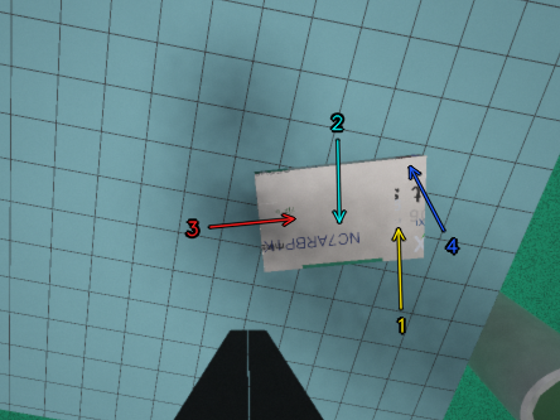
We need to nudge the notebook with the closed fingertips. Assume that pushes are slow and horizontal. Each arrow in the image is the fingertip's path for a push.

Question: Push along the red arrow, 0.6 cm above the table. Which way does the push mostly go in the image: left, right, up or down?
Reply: right

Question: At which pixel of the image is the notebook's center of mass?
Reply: (339, 215)

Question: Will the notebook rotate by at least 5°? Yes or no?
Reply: No
